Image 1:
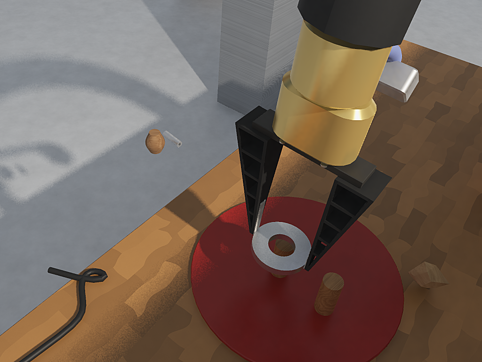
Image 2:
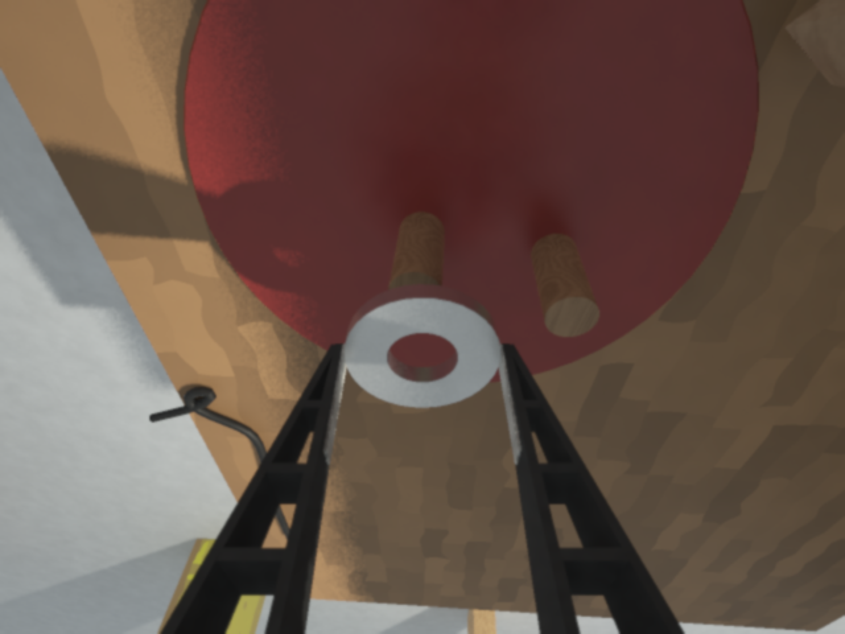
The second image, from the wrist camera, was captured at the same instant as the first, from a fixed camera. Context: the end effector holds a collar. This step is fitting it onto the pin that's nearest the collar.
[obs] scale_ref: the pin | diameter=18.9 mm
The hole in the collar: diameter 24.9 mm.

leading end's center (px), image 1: (280, 250)
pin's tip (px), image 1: (285, 243)
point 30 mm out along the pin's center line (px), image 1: (290, 222)
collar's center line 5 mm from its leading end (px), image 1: (281, 246)
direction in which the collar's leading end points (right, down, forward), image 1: [-0.13, 0.70, 0.70]
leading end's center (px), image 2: (422, 343)
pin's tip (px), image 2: (415, 294)
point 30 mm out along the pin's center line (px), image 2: (407, 355)
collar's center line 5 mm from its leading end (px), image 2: (422, 353)
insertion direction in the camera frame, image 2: [0.06, -0.66, 0.75]
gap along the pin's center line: 8 mm
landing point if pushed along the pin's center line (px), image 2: (423, 328)
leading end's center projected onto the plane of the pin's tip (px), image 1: (279, 255)
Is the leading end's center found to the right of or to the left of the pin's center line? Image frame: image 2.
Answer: right
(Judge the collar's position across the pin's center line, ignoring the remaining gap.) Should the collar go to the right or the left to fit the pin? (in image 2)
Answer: It should go to the left.
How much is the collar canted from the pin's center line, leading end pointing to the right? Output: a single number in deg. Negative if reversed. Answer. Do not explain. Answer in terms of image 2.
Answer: -3.3
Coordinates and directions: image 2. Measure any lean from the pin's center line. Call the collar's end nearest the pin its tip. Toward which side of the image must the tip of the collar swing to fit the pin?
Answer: Right
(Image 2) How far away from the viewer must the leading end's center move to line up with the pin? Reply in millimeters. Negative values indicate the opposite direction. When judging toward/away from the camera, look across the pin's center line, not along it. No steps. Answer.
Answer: -16
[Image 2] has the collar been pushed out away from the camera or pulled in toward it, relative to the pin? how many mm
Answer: pushed out away from the camera, 16 mm
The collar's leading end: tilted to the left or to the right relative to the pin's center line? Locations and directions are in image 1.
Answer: left
